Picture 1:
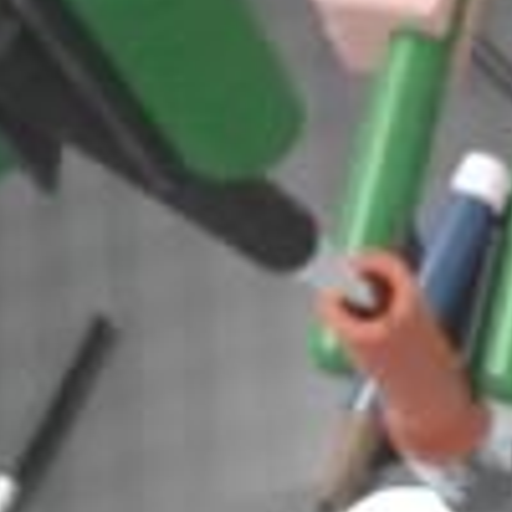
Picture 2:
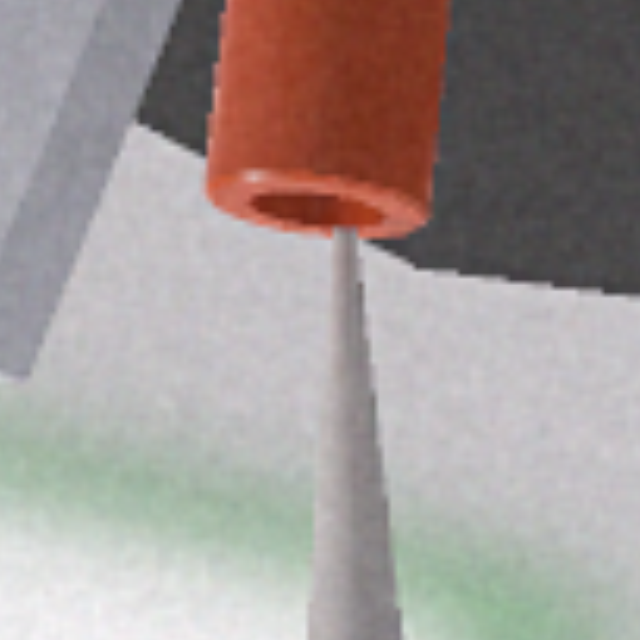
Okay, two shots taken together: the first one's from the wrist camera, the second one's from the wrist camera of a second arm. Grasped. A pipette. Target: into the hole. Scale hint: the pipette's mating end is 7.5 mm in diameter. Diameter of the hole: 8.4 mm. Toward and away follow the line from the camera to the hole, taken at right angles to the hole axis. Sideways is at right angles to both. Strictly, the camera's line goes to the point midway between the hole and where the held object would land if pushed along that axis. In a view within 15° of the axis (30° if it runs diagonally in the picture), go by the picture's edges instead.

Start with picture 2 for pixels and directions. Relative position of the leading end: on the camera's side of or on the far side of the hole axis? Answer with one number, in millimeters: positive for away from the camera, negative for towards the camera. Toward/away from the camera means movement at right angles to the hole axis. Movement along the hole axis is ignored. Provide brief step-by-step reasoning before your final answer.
Picture 2: leading end at (344, 230), hole at (317, 210)
Picture 1: leading end at (371, 301), hole at (366, 294)
Let g be the gap along the axis, d the offset away from picture 2's camera, and s the offset to the right in picture 2
s ≈ 1.7 mm
In picture 2 it looks 1.1 mm out along the axis: 0.96 g + 0.27 d = 1.1
In picture 1 it looks 0.2 mm across the axis (right is positive): -0.92 d + 0.39 s = 0.2
Solving: g = 1.0 mm, d = 0.5 mm
Final answer: +0.5
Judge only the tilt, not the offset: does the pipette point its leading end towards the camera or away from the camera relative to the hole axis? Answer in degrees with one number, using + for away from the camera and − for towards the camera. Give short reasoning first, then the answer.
If it were straight, the pipette would be seen about 75° from end-on
It's seen about 86° from end-on
Its rear end leans 86 - 75 = 11° away from the camera, so its leading end points towards the camera
Final answer: -11
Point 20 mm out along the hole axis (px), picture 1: (326, 229)
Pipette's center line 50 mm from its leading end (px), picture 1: (246, 210)
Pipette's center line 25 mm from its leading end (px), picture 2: (354, 606)
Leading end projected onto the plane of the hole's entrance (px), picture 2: (345, 216)
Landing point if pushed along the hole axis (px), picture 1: (373, 304)
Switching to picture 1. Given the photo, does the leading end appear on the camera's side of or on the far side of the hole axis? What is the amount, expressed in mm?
Camera's side, 1.8 mm
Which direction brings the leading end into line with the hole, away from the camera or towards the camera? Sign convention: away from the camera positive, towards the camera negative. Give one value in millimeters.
+1.8
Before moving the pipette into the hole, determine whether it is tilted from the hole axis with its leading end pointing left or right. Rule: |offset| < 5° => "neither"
Right
